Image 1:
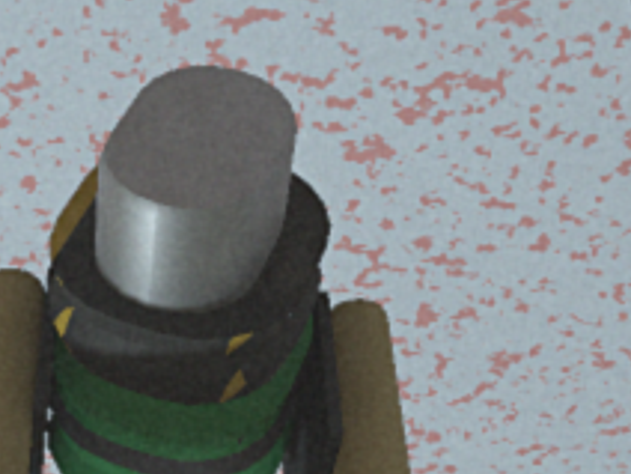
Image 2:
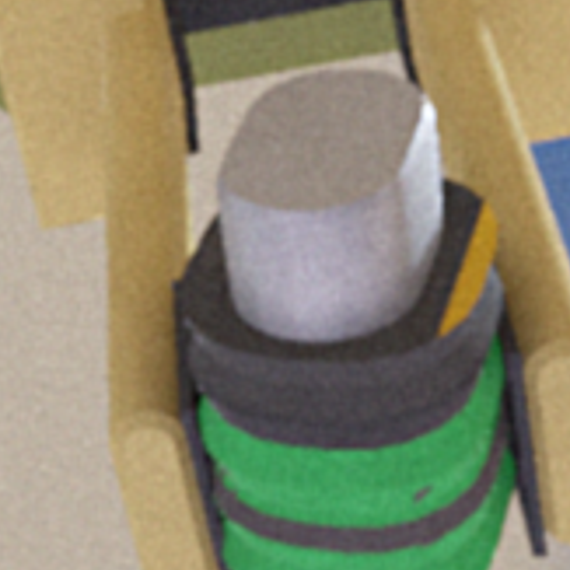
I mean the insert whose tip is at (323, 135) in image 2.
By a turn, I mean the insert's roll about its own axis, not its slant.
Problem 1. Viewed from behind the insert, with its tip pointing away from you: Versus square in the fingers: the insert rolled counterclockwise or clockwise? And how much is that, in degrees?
Counterclockwise, 20°
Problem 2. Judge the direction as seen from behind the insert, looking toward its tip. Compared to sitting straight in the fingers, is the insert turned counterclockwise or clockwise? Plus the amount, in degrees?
Counterclockwise, 20°
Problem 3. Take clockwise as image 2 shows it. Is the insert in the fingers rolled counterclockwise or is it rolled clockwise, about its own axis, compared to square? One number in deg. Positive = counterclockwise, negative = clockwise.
-20
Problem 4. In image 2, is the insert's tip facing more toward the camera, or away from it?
Toward
